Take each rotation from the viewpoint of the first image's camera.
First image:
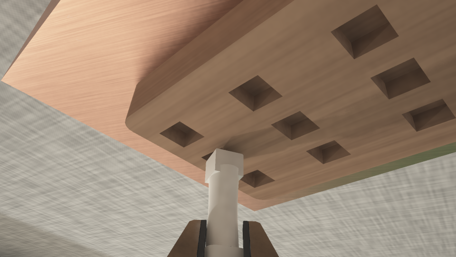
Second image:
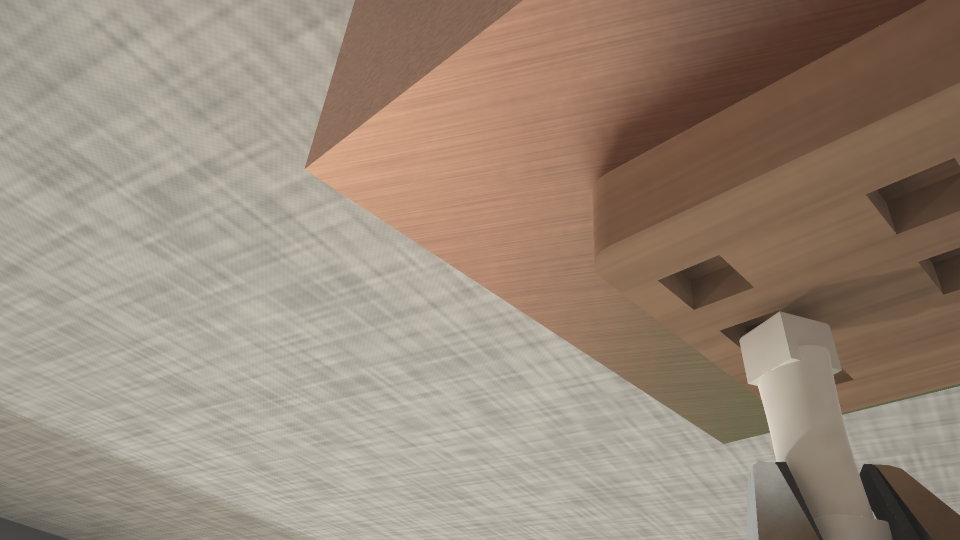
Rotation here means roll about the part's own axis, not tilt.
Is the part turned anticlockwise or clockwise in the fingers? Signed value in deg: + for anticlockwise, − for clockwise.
-21
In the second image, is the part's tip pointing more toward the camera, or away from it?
Away
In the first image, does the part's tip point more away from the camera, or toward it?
Away
